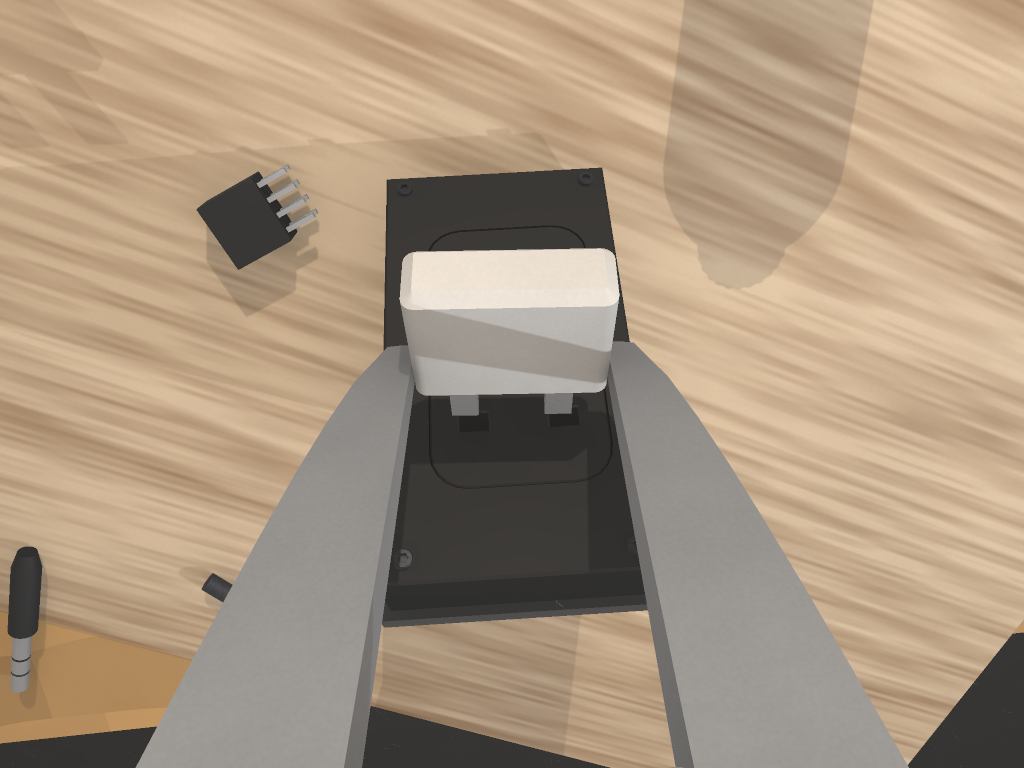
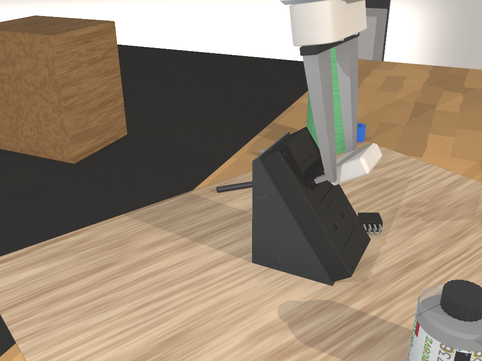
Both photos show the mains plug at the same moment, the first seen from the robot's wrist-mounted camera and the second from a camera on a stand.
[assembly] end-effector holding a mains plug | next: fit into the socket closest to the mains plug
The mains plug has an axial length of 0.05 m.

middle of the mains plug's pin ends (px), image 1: [511, 408]
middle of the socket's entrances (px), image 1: [518, 418]
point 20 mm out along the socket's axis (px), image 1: [518, 376]
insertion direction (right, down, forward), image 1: [0.01, 0.51, 0.86]
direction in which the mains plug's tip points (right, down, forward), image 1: [0.01, 0.56, 0.83]
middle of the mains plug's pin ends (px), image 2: [320, 176]
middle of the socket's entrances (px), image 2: [315, 178]
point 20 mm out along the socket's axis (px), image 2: [335, 169]
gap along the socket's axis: 0.44 cm
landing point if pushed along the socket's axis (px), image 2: [316, 177]
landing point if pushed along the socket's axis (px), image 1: [511, 417]
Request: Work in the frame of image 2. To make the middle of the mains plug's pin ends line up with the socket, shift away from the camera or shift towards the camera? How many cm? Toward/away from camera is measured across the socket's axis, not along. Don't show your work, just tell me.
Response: 0.18 cm towards
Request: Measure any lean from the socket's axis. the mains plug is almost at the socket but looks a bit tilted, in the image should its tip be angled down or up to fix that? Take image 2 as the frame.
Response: its tip should be angled down.
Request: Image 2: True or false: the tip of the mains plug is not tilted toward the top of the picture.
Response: False
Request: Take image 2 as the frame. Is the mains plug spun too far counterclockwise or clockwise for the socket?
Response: Clockwise
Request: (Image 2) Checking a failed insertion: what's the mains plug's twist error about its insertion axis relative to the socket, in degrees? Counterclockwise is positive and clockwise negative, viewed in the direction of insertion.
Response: -2.5°
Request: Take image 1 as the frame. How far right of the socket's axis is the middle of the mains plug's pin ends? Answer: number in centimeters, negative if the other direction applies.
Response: -0.17
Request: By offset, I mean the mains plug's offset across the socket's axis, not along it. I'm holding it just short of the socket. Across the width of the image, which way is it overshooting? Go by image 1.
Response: To the left.
